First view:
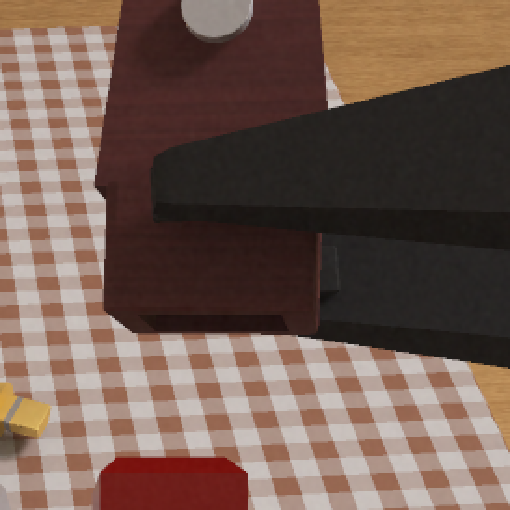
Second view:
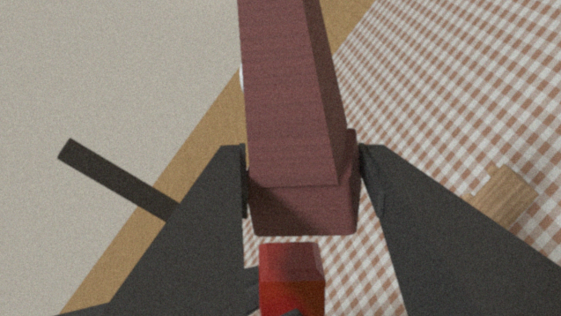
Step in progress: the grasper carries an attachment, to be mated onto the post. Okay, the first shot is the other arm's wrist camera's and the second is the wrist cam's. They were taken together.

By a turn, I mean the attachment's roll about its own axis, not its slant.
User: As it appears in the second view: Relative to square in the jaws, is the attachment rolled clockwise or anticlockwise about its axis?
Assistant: clockwise
